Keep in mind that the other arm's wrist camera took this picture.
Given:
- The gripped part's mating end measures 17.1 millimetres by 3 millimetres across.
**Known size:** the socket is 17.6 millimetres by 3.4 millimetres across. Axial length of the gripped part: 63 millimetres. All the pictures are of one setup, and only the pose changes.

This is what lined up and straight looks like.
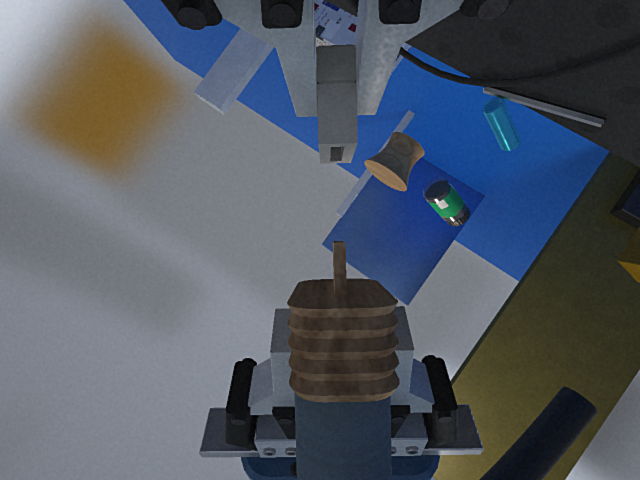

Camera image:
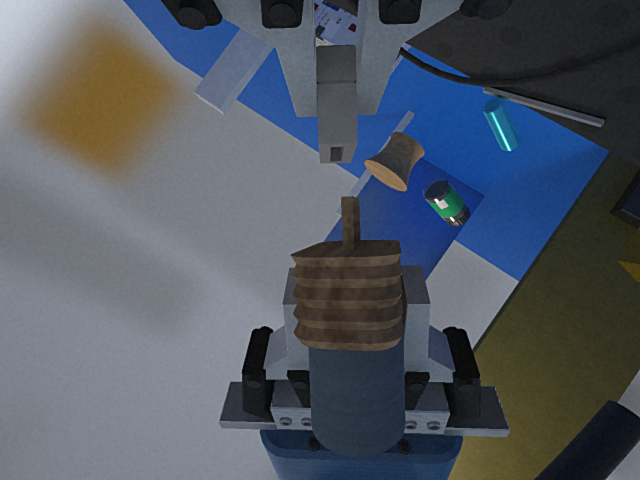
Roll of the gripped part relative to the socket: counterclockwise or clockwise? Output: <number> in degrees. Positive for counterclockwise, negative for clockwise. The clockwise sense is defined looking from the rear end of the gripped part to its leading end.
11.0
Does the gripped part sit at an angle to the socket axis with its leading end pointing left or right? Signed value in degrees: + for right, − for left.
-0.7
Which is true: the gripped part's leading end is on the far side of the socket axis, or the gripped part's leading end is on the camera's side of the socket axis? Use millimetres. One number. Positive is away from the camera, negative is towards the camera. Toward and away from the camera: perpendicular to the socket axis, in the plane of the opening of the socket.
-1
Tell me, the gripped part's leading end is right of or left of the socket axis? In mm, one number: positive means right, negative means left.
4

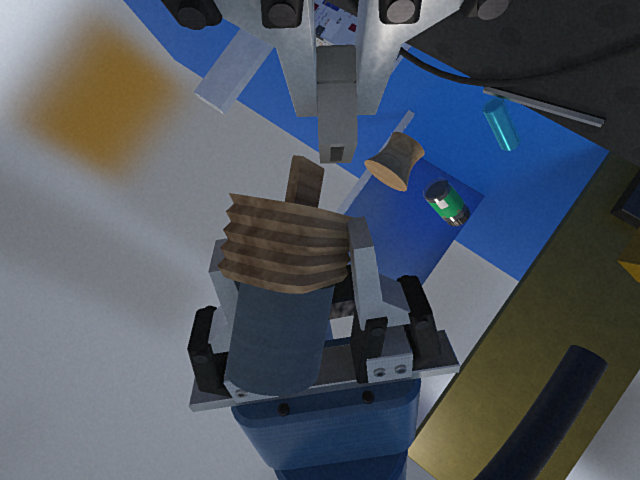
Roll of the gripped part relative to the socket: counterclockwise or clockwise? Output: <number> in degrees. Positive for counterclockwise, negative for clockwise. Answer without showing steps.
20.5
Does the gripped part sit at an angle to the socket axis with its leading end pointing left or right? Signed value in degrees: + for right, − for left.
11.4
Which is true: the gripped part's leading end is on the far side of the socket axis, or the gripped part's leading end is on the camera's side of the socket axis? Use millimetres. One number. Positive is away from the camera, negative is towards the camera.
5
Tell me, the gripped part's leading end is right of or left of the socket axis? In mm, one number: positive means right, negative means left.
-8

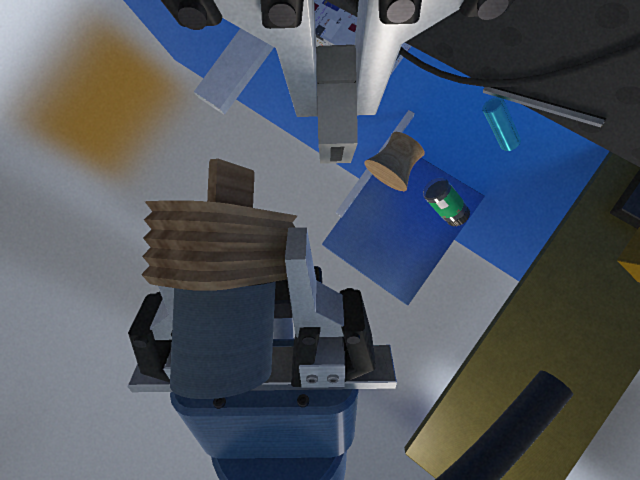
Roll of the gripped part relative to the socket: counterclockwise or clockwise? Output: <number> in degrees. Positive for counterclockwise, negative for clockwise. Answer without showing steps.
24.4
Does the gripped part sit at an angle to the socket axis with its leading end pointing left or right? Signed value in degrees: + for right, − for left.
4.1
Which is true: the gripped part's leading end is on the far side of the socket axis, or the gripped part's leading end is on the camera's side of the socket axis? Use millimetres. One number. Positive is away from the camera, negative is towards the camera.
11
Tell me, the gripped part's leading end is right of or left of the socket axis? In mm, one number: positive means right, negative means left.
-30

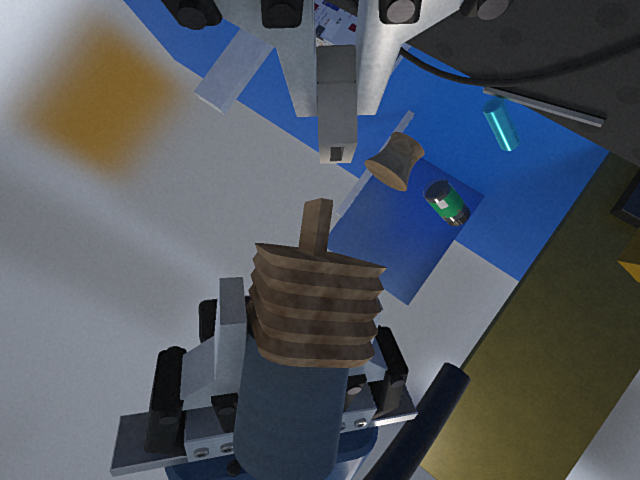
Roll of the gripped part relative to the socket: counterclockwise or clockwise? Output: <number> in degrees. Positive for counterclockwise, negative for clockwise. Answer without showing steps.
-17.0
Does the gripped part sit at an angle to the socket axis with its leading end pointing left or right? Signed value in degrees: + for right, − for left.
9.1
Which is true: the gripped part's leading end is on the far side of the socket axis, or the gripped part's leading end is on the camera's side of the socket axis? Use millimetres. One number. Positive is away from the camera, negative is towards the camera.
-8
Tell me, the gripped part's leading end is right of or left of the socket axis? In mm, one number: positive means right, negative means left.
-5

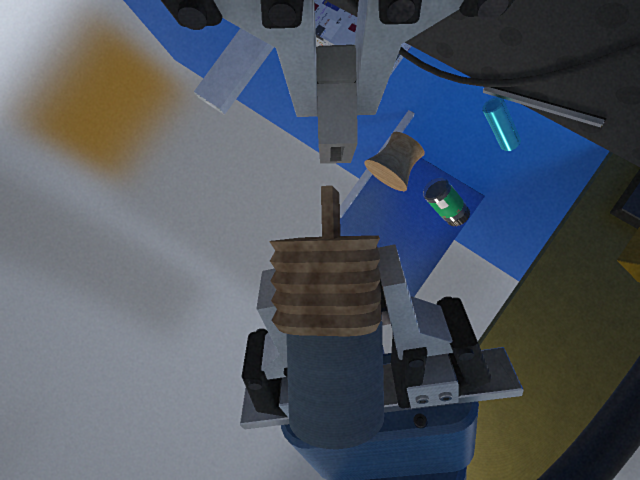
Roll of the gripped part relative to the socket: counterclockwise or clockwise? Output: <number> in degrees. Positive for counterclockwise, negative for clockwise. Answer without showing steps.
8.1
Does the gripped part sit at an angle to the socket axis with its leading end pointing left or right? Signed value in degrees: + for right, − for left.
-0.2
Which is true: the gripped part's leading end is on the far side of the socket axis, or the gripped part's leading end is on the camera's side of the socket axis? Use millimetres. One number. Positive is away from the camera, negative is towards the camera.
0
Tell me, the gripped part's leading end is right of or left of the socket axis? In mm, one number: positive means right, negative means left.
-2

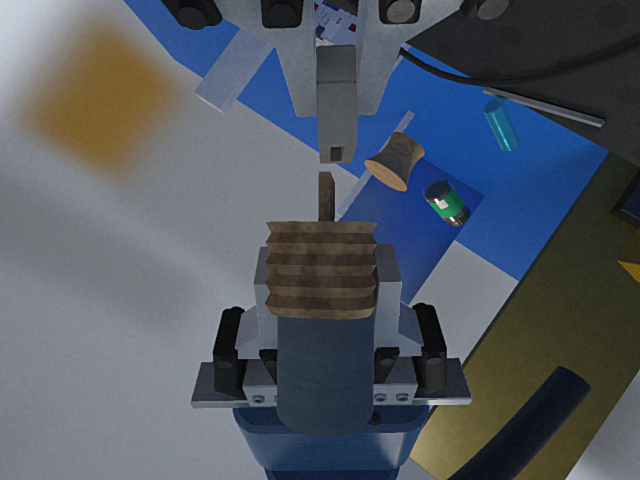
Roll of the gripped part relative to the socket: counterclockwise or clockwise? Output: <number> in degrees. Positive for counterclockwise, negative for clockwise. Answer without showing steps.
5.3
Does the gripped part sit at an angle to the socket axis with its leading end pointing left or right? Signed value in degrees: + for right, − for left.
1.9
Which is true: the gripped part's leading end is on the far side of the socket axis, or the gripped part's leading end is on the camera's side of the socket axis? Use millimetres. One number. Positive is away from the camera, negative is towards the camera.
0
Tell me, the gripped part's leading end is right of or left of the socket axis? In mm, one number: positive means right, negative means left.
-3

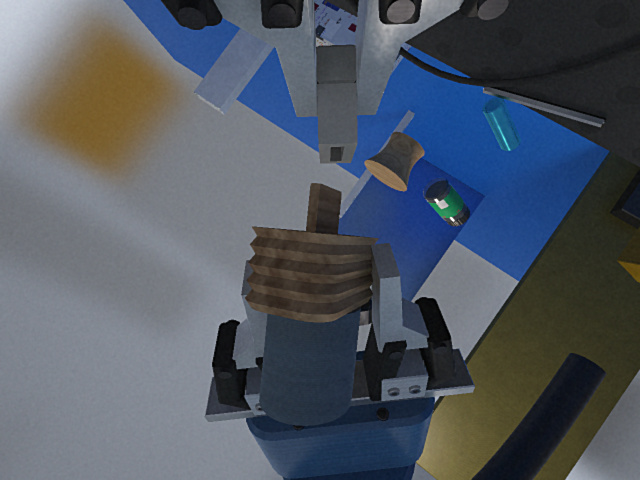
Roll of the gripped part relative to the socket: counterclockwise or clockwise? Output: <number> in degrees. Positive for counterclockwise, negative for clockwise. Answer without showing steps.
22.7
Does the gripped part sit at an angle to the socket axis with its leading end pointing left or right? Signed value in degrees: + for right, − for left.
7.0
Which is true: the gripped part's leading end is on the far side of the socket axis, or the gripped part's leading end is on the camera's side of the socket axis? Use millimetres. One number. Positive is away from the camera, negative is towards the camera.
6
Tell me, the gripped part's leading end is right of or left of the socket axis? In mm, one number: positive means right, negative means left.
-3
